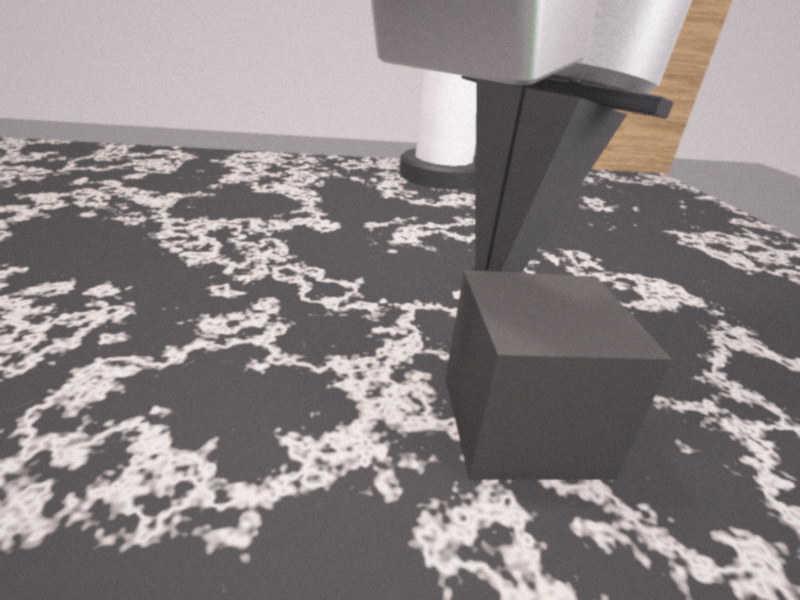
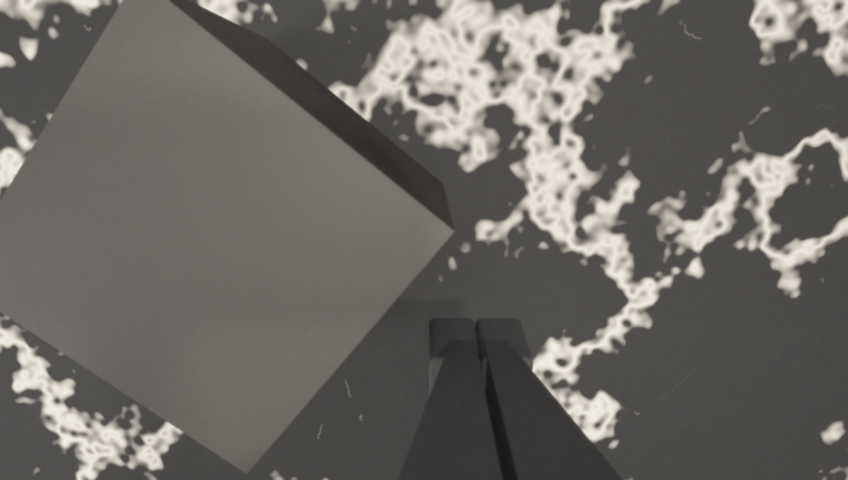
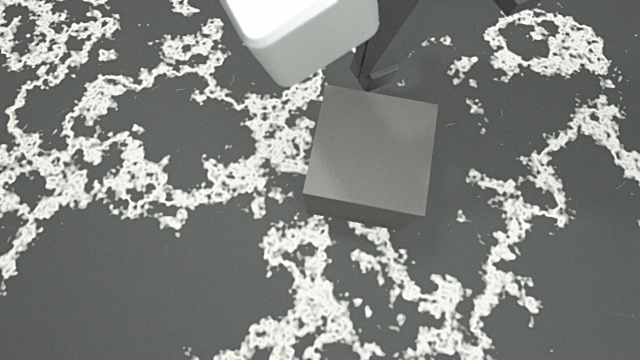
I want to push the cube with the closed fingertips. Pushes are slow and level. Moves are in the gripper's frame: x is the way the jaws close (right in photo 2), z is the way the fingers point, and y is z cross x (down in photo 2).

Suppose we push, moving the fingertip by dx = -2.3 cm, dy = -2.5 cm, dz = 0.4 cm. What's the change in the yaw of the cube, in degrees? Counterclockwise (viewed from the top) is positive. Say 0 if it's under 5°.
18
